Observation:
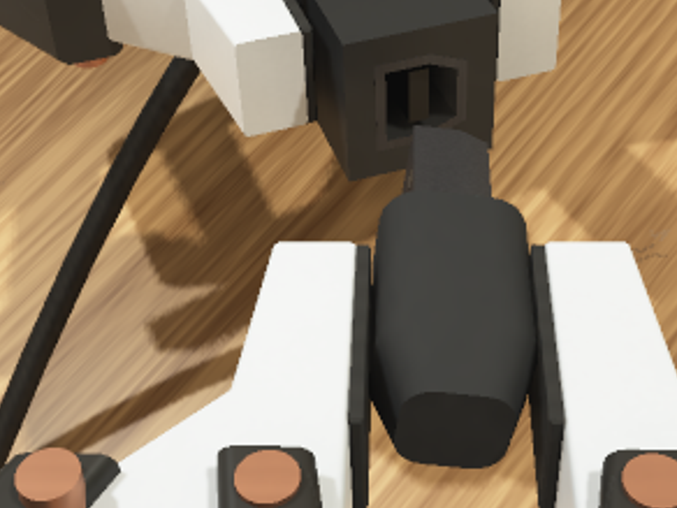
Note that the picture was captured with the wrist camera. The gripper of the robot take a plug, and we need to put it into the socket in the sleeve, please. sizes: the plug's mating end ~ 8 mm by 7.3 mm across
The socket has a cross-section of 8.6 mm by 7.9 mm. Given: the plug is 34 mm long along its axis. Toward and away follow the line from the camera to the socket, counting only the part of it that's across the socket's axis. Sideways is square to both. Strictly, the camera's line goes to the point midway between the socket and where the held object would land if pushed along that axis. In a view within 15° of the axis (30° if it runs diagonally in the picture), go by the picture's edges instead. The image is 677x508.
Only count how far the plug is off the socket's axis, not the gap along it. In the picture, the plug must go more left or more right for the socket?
More right

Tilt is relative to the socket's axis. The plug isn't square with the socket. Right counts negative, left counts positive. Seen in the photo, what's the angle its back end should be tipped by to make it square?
-18°

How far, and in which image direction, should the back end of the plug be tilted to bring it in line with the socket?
18° to the right

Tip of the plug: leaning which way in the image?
Right

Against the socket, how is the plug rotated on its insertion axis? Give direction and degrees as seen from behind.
Clockwise 8°

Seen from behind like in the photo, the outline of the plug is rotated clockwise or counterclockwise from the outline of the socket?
clockwise

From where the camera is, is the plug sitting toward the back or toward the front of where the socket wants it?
front

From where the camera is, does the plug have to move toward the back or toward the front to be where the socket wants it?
back
